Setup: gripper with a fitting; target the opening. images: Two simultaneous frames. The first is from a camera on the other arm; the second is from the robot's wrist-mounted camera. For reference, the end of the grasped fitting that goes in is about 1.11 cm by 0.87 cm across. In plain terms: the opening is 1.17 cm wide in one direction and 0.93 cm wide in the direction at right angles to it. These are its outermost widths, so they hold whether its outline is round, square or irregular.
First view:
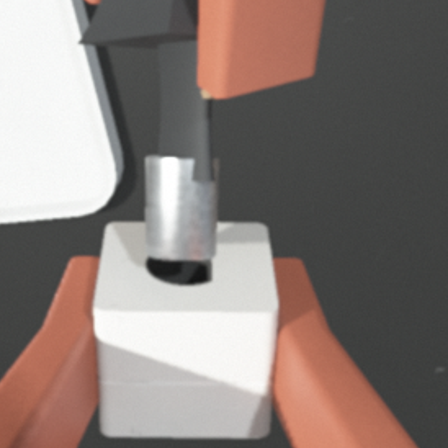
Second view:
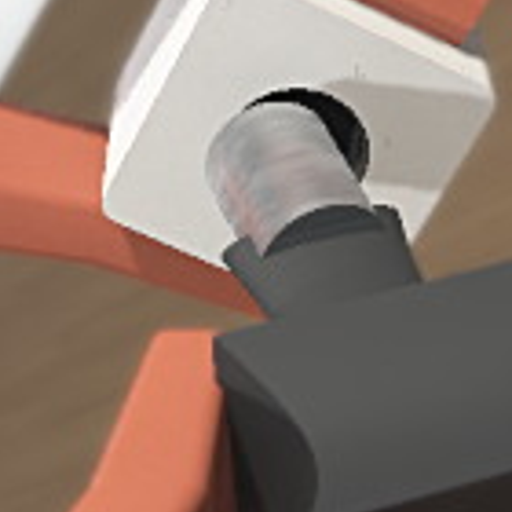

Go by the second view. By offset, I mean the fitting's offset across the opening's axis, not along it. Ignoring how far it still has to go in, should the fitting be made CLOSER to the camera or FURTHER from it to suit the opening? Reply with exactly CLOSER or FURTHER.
FURTHER
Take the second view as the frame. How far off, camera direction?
2 mm too close to the camera.
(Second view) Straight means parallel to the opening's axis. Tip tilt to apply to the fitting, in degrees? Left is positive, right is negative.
-19°
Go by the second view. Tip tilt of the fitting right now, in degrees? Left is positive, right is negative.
+19°
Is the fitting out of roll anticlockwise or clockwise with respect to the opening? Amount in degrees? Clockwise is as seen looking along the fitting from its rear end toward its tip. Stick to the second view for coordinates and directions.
30 degrees anticlockwise
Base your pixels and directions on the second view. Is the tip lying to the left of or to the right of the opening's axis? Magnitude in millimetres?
3 mm left
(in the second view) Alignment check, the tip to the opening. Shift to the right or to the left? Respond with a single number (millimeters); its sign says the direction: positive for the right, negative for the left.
3
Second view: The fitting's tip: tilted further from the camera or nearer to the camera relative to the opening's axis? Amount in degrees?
12 degrees nearer
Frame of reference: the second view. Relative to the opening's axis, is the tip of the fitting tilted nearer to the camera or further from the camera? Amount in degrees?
12 degrees nearer
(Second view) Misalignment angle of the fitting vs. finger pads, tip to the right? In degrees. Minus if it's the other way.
-23
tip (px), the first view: (182, 254)
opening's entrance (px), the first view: (186, 263)
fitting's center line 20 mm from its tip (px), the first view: (185, 119)
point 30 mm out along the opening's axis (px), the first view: (187, 78)
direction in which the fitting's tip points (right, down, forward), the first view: [-0.02, 0.99, 0.15]
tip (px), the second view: (264, 152)
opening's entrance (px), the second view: (296, 154)
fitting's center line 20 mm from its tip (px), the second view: (348, 302)
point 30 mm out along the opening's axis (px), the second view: (303, 339)
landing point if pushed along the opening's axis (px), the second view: (264, 132)
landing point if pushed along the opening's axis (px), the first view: (182, 275)
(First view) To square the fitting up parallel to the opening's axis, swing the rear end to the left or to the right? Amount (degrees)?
1 degree left
